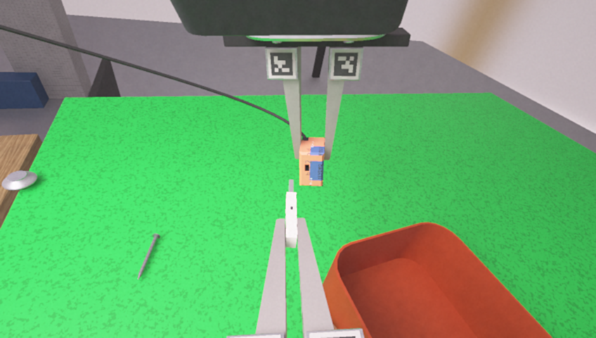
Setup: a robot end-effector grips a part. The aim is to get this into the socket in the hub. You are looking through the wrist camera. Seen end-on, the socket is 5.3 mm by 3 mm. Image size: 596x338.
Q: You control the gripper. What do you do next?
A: Swing the part's rear end 7 degrees left, pivoting on its leading end. Roll it 6 degrees counterclockwise, as seen from its rear end. Shift the part 8 mm right and 2 mm farther from the camera. Then guide it straight in.
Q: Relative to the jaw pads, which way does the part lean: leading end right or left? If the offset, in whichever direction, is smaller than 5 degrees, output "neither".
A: neither
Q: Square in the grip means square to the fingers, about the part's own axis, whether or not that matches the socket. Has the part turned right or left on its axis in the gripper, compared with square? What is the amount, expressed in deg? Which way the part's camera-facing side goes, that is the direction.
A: Can't tell exactly from this view: probably between 21 degrees left and 19 degrees right. A closer look or another angle would help.
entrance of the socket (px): (306,167)
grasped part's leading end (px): (290,182)
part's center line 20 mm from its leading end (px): (290,204)
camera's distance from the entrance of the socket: 18.2 cm
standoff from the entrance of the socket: 22 mm
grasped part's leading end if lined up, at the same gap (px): (304,187)
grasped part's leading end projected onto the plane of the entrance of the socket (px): (294,163)
